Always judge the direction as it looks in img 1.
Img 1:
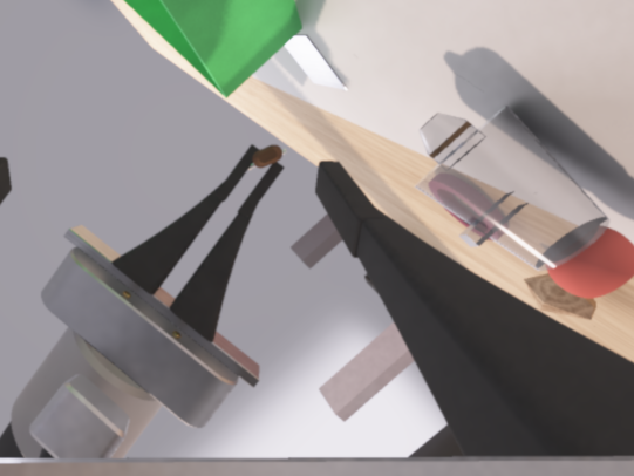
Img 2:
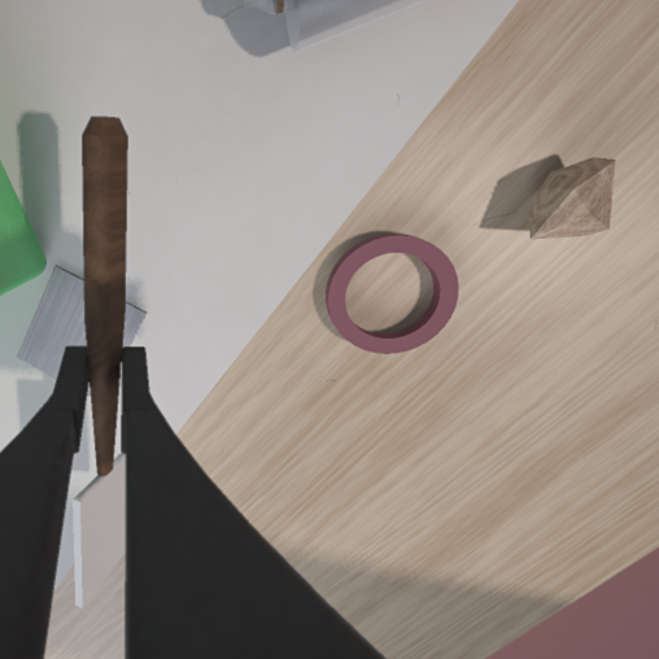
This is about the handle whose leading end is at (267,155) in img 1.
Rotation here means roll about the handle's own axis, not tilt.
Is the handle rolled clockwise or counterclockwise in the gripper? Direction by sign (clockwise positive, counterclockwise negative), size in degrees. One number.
29
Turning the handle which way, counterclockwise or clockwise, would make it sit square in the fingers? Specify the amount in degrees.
Counterclockwise, 29°
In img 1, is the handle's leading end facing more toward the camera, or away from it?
Toward
